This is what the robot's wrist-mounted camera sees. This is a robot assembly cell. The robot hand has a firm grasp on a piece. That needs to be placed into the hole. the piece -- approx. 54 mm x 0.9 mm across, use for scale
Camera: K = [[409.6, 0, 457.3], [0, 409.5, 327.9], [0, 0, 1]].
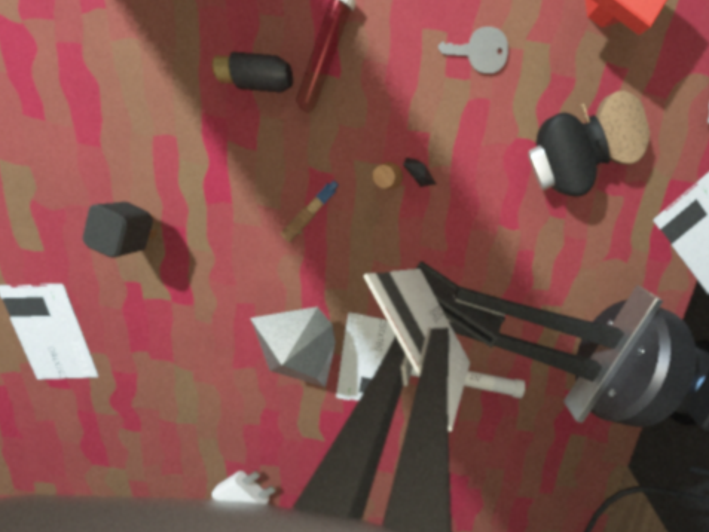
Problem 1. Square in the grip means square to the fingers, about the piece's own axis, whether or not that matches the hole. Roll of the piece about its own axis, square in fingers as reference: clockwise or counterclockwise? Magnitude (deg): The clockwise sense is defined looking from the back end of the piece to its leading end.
Counterclockwise, 24.0°

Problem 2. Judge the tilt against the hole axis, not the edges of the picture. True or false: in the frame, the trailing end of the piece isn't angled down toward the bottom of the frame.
True

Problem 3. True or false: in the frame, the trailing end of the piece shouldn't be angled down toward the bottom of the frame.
False

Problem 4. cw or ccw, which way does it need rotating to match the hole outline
ccw
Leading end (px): [444, 316]
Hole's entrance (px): [448, 311]
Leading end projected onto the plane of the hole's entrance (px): [448, 311]
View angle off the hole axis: 17.1°

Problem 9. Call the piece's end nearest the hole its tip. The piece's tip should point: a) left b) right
b

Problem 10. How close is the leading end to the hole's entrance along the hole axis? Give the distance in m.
Can't tell exactly at this size: probably 0.000 to 0.013 m. A closer look would settle it.
